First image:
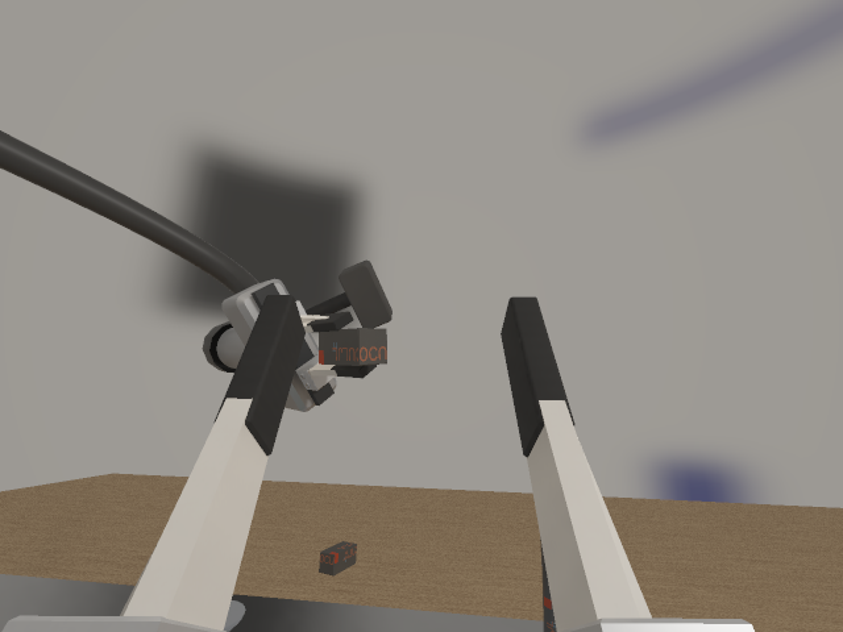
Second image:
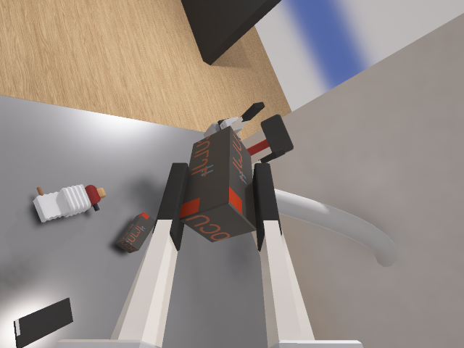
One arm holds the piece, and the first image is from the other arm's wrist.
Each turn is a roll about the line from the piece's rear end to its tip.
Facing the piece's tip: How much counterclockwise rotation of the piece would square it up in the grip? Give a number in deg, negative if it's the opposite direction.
30.7
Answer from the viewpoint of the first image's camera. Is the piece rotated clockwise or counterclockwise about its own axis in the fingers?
Clockwise
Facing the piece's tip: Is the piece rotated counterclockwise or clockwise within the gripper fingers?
Clockwise
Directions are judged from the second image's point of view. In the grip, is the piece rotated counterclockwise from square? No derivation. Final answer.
Yes
